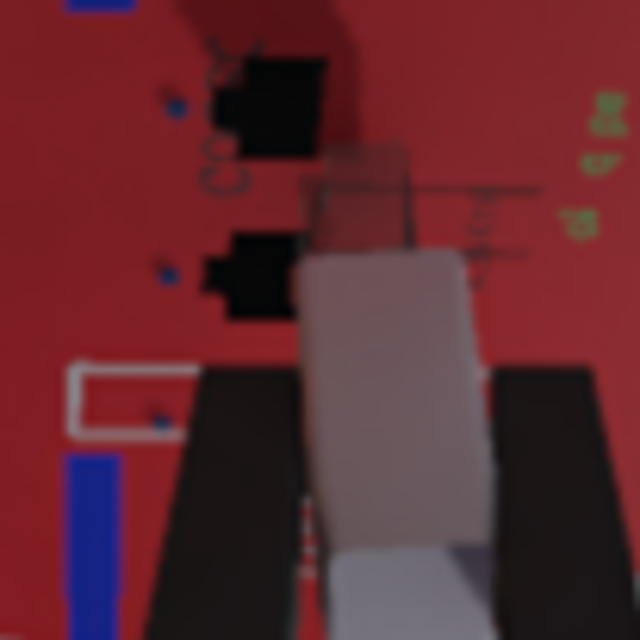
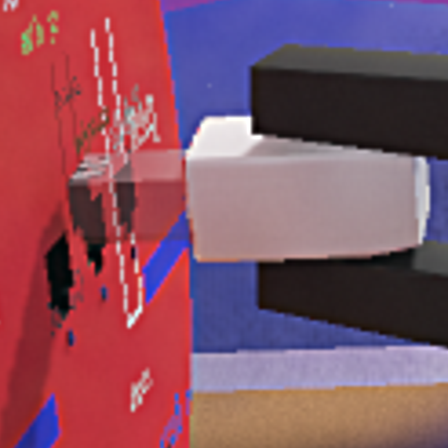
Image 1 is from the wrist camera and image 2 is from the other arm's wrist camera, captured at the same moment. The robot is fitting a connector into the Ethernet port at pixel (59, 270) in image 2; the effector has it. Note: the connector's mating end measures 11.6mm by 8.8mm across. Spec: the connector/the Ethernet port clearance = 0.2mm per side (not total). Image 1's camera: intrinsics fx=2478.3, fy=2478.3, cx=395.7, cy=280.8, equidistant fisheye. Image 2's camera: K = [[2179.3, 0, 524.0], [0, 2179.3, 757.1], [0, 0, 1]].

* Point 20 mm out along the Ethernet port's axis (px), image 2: [221, 266]
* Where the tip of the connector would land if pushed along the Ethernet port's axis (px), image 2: [65, 195]

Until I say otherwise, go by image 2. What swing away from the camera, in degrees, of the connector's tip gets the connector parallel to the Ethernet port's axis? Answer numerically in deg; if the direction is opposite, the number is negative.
-0.5

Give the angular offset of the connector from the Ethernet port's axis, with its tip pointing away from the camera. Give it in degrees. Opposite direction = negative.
0.5
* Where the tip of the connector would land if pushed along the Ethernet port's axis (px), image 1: [363, 174]
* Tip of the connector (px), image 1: [364, 190]
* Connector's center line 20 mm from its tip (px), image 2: [239, 188]

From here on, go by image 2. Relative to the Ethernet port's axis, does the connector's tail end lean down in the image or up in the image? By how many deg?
0.8 deg up
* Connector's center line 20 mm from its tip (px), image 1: [384, 373]
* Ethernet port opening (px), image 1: [280, 109]

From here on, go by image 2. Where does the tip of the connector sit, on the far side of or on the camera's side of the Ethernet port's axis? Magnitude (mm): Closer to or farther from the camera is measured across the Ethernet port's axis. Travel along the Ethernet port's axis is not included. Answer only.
5.4 mm to the far side

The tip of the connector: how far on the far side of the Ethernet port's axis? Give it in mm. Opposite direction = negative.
5.4
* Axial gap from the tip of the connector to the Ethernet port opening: 1.8 mm
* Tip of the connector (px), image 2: [79, 195]
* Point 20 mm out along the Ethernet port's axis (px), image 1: [291, 292]
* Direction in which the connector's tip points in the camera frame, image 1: [-0.09, -0.74, 0.67]

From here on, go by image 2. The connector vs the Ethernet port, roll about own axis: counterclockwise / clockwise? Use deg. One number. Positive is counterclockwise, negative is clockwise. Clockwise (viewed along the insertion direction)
5.6

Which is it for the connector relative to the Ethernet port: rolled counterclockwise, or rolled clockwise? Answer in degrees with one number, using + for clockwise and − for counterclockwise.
-5.6

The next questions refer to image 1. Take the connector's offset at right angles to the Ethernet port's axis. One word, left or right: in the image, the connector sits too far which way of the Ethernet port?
right

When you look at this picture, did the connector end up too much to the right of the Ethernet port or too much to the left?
right
